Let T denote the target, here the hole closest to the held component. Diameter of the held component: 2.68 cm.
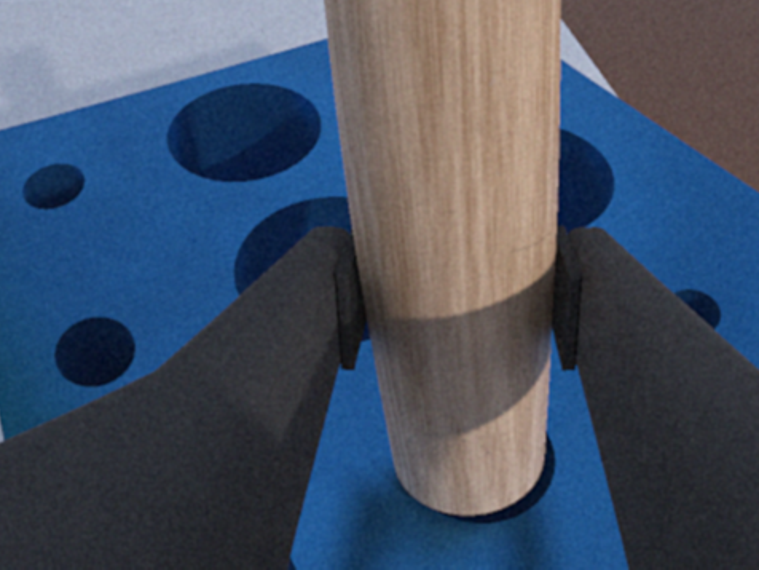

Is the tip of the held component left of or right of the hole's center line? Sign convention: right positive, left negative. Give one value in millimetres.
-2.5

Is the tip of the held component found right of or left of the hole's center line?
left

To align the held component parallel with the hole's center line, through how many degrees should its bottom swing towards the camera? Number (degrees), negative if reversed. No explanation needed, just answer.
-9

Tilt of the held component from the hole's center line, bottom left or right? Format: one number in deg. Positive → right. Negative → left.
+5

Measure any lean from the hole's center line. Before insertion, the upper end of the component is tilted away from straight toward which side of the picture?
Left
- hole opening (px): (481, 459)
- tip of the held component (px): (468, 454)
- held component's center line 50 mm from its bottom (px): (456, 255)
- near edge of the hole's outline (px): (473, 523)
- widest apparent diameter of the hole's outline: 148 px
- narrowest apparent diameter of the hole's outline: 124 px
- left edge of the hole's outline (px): (408, 449)
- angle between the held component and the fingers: 76°
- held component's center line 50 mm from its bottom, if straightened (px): (485, 299)
